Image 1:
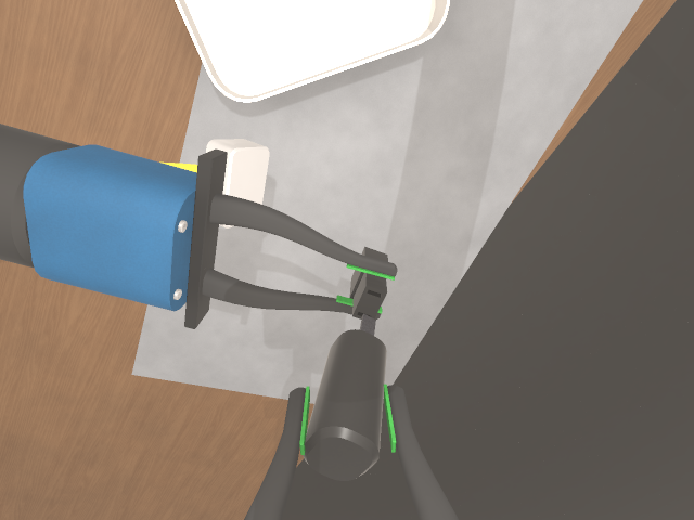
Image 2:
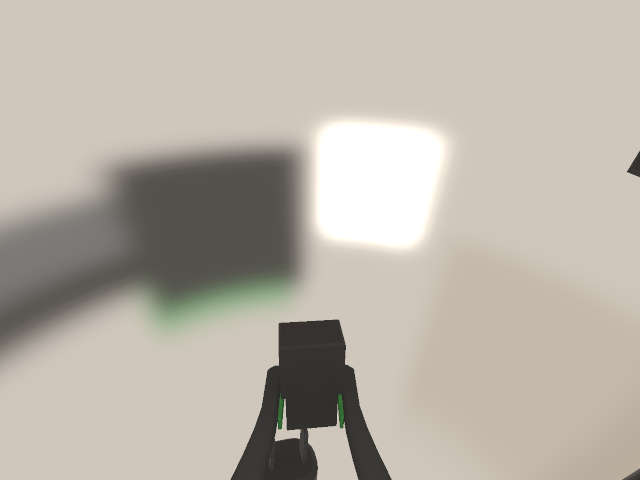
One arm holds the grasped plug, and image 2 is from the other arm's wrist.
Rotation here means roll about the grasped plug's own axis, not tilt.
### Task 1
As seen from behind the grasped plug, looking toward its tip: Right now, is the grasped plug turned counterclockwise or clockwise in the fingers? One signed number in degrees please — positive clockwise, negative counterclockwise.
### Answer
30
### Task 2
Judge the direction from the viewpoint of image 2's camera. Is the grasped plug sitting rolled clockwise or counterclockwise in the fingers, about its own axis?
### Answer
Counterclockwise
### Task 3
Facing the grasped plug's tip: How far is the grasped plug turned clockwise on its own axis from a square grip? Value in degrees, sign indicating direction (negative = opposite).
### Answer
-30
